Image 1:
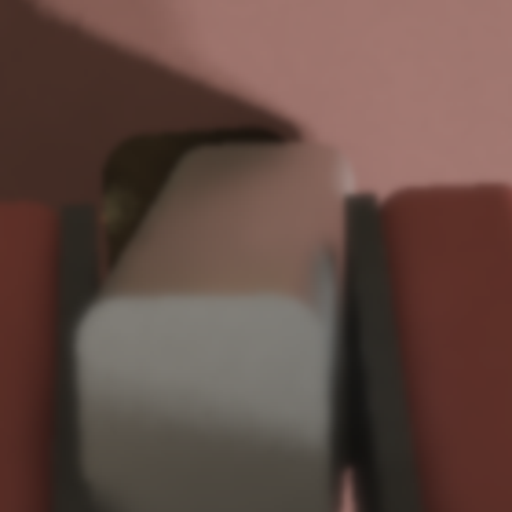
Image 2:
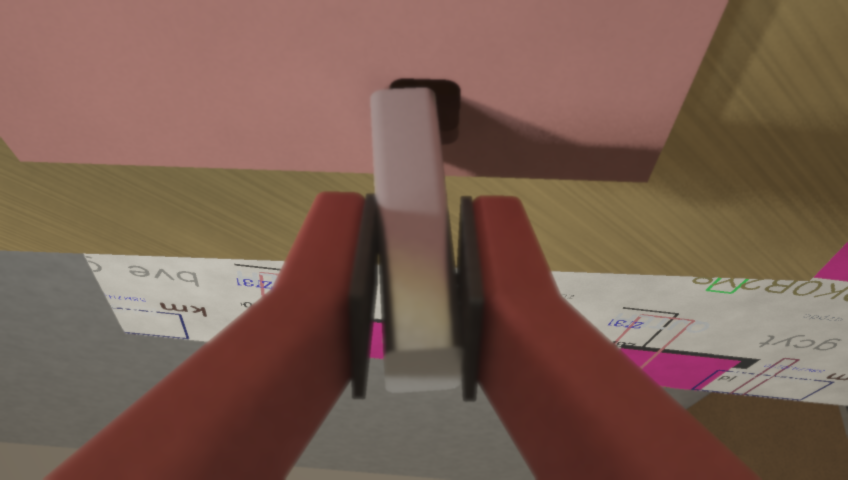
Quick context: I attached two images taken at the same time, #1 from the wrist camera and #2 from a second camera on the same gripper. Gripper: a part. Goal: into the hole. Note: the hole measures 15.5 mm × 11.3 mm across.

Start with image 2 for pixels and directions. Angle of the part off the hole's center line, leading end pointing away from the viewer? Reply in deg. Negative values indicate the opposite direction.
1
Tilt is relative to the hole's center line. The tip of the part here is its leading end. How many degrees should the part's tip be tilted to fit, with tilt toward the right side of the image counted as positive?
7°
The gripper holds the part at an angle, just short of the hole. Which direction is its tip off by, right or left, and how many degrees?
Left, 7 degrees
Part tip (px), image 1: [267, 267]
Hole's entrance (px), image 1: [205, 262]
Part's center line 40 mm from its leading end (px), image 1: [210, 451]
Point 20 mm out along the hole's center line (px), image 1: [222, 333]
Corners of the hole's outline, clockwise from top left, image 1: [99, 136], [295, 123], [311, 387], [117, 400]
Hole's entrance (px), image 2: [424, 113]
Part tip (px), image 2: [403, 120]
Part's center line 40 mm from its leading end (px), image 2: [422, 352]
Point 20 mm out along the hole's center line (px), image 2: [418, 215]
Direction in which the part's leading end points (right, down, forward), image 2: [-0.08, -0.84, 0.53]
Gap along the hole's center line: 1.9 mm
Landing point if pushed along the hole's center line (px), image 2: [403, 111]
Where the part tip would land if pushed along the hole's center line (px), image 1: [265, 261]
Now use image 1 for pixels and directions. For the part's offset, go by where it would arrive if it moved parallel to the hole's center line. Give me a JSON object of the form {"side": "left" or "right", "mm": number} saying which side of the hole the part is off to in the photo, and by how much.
{"side": "right", "mm": 3.4}
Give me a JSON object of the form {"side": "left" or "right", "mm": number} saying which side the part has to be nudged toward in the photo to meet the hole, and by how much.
{"side": "left", "mm": 3.4}
